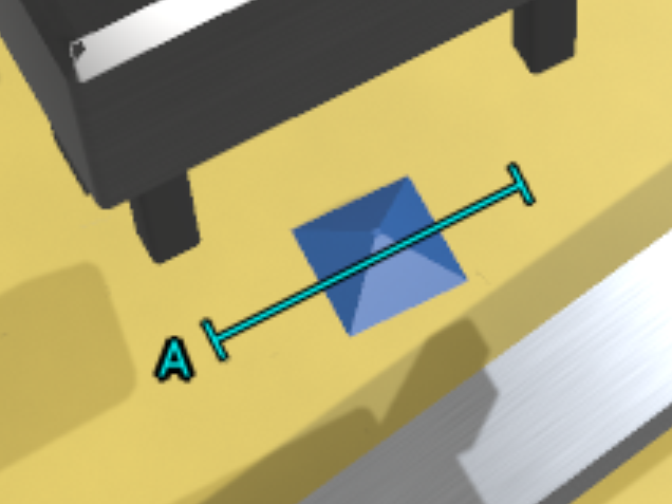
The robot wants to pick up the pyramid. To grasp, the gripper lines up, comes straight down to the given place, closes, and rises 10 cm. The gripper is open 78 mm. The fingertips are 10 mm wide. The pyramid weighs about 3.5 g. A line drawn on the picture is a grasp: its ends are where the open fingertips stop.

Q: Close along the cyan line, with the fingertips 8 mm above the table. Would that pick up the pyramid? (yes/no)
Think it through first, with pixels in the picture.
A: Open fingertips: (214, 340) and (521, 184)
Way in: clear.
The fingers overlap it by 4 mm from their tips.
They meet a corner or a slope.
That's too steep for friction to hold.
Answer: no
